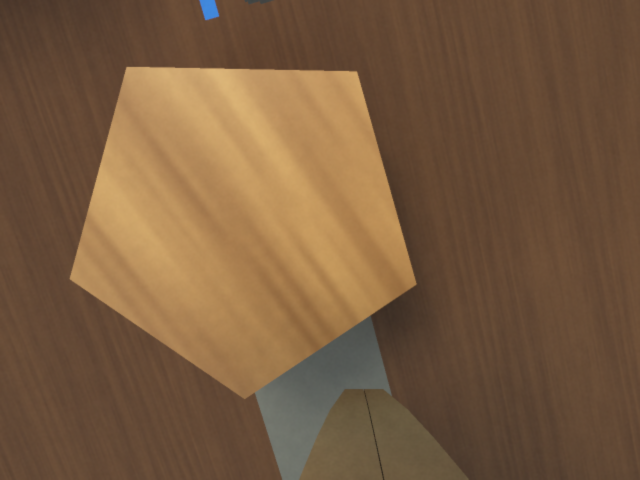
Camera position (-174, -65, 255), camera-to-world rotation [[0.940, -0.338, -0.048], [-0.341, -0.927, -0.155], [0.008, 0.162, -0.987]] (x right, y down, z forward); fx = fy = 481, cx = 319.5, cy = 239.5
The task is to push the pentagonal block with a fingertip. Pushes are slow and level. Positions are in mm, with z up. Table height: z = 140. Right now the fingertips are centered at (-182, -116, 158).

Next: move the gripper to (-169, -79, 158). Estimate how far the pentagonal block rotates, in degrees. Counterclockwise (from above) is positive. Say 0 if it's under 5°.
28
